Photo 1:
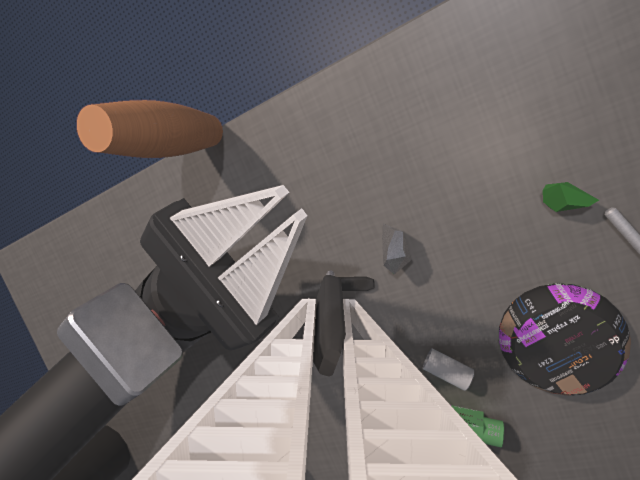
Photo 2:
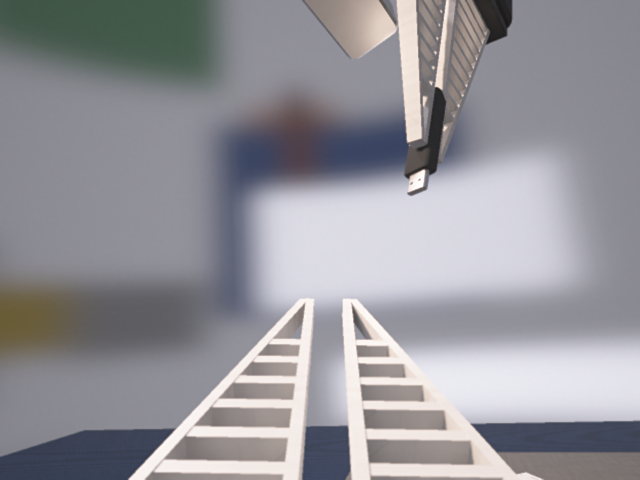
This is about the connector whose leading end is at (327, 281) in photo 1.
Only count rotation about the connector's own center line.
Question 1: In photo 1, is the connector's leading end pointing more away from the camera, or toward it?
Away
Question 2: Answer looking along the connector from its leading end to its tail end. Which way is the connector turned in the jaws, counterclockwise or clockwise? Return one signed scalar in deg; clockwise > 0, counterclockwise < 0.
-17
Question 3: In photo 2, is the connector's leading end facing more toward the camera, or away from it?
Toward
